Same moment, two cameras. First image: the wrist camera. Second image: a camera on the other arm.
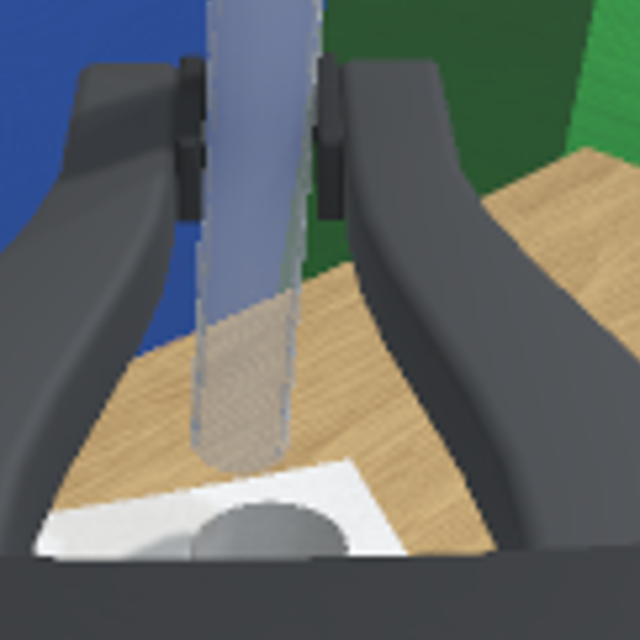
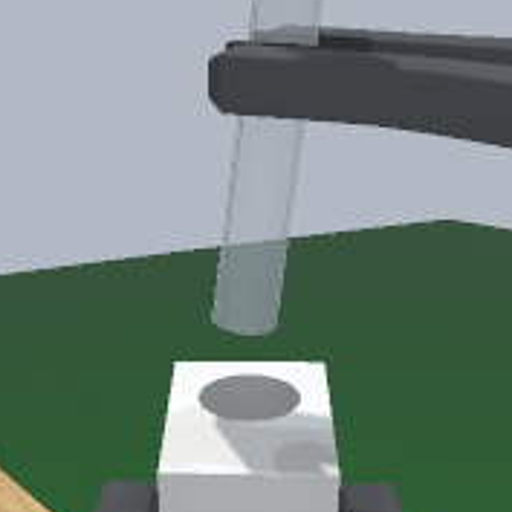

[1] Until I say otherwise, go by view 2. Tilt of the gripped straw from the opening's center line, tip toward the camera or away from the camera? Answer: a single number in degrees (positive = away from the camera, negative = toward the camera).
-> -2
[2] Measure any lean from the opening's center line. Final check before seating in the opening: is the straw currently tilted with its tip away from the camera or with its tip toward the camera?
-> It is tilted with its tip 2° toward the camera.
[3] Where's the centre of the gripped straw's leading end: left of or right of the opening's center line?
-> left
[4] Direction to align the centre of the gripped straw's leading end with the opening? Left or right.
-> right
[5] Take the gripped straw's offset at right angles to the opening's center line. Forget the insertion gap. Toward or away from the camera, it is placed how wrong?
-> Too much toward the camera
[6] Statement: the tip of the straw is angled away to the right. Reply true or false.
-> false
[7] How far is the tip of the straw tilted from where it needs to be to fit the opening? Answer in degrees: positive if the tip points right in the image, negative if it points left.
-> -7°
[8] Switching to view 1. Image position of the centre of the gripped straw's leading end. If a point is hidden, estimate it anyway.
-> [239, 441]
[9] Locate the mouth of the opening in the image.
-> [269, 548]
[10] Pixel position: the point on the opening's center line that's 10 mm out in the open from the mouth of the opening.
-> [268, 456]
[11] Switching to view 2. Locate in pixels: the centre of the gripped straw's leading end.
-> [244, 322]
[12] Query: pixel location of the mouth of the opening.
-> [249, 397]
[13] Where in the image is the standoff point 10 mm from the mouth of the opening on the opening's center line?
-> [250, 325]
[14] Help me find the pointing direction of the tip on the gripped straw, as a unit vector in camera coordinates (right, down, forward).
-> [-0.13, 0.92, 0.36]
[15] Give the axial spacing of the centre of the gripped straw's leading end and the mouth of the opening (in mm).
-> 11.5 mm
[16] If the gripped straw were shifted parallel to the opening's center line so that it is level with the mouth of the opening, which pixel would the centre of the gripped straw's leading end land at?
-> [243, 405]
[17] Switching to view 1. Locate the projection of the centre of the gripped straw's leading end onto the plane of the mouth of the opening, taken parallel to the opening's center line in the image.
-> [240, 548]
